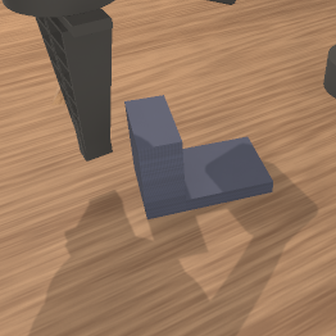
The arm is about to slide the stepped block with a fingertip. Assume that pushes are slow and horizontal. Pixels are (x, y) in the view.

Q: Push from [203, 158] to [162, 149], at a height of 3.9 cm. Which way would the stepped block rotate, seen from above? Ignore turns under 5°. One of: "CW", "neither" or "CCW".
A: CW
